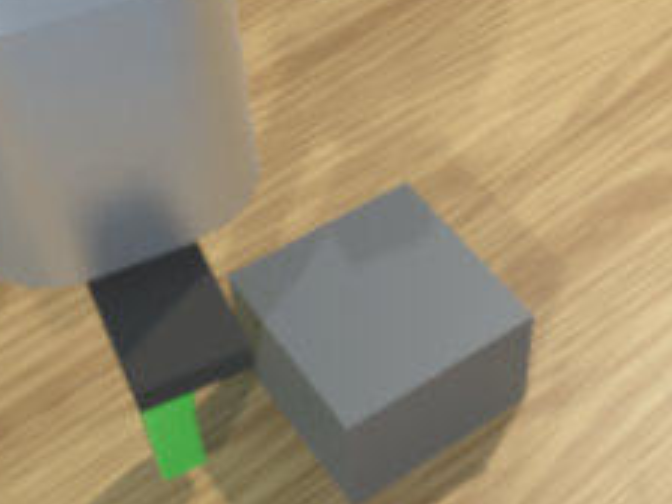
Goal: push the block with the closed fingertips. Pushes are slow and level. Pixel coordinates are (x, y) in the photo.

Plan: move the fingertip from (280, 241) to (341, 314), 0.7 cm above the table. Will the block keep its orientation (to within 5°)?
Yes
